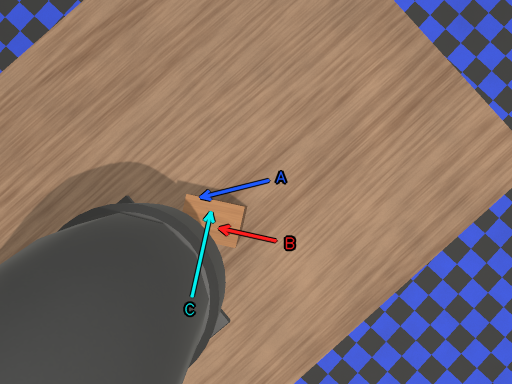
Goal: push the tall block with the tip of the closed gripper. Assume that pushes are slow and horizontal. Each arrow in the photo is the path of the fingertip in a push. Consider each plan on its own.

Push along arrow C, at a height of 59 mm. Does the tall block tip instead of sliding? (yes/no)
yes

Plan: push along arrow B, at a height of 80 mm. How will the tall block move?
It starts to tip over.
